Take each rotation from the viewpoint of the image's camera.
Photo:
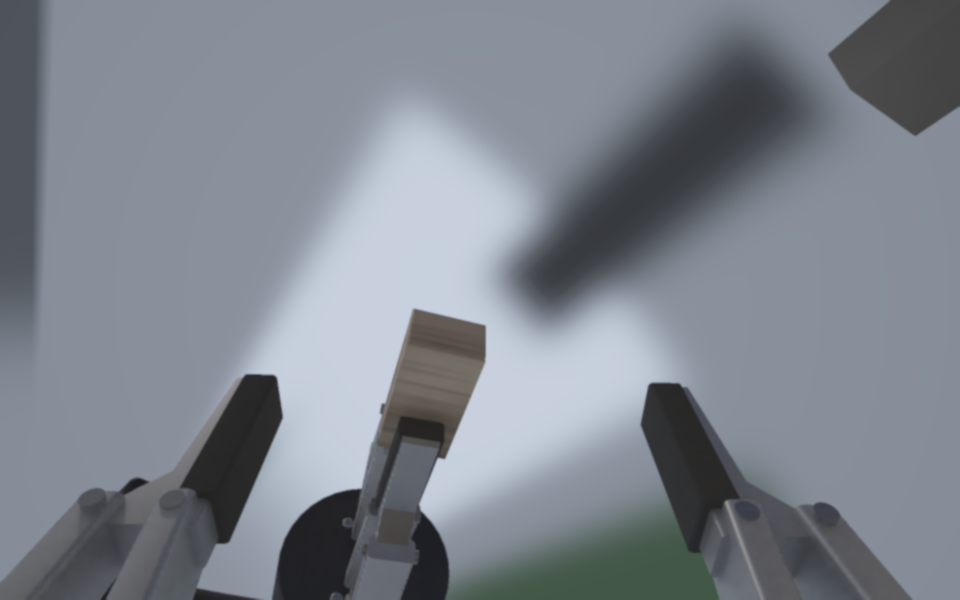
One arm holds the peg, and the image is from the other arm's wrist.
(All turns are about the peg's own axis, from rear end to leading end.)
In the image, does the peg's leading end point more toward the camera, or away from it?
Toward
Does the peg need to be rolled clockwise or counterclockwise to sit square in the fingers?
Counterclockwise
